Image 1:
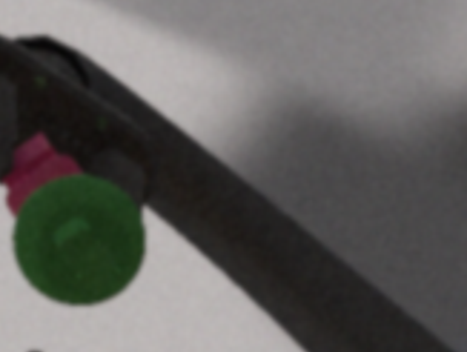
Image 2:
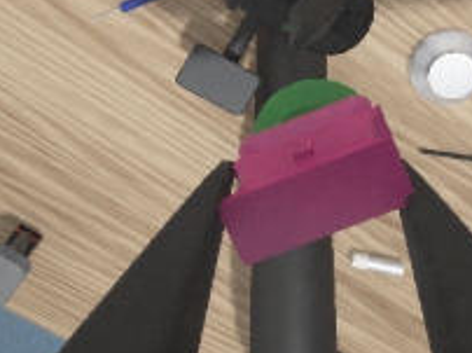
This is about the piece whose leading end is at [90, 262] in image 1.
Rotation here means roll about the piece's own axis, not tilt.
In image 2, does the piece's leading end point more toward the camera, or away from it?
away
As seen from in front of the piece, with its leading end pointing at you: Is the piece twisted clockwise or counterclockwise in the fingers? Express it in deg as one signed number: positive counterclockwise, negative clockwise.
-22
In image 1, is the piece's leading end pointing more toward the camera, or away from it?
toward
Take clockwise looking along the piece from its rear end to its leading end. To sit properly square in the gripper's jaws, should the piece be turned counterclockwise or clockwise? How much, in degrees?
clockwise, 22 degrees
